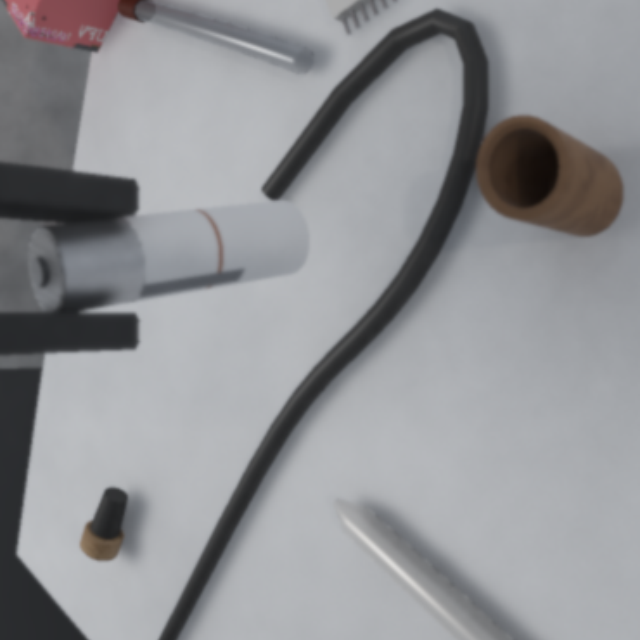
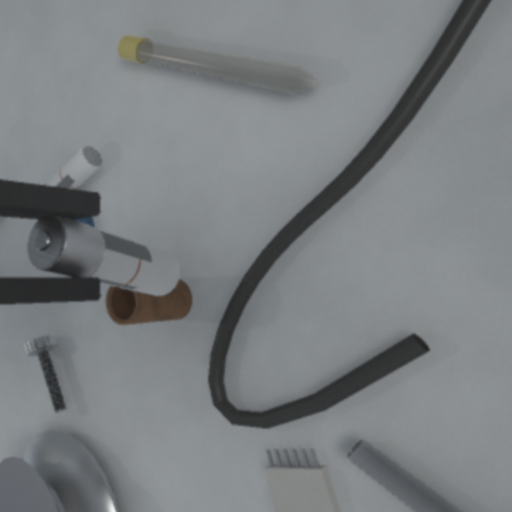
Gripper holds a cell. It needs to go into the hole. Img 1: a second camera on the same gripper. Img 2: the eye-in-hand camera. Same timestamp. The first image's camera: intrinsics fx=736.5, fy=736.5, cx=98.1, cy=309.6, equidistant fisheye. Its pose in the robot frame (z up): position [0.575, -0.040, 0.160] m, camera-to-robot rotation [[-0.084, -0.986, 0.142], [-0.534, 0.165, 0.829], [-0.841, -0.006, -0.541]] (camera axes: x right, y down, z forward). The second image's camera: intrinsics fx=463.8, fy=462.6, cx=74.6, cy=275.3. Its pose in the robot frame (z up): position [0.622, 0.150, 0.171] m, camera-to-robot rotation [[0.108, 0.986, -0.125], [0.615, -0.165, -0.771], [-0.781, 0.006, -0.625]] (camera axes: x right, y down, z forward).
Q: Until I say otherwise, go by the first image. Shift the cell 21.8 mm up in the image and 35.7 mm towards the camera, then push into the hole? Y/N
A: No. Tilt the cell's rear end 11° up in the image and 4° towards the camera, pivoting on its leading end. Then make that move, and guide it straight in.
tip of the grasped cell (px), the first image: x=285, y=237
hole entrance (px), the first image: x=521, y=167
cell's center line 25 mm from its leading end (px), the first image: x=177, y=252
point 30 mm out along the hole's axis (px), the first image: x=438, y=135
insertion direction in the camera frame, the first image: [0.84, 0.01, 0.54]
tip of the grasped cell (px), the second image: x=161, y=273
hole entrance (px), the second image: x=121, y=302
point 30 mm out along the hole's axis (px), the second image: x=63, y=305
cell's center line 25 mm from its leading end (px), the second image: x=110, y=259
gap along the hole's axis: 21.3 mm
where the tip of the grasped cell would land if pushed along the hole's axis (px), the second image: x=201, y=273
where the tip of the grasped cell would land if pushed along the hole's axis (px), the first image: x=353, y=244
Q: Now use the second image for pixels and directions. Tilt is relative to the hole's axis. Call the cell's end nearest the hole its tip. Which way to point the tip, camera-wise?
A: Toward the camera.
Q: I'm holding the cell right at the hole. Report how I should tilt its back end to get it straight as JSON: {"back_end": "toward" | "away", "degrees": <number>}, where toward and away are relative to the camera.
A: {"back_end": "away", "degrees": 7}
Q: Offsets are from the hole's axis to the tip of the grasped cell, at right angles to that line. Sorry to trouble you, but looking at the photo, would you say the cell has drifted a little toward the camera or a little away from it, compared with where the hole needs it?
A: toward
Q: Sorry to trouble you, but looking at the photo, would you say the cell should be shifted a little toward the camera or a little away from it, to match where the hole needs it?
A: away
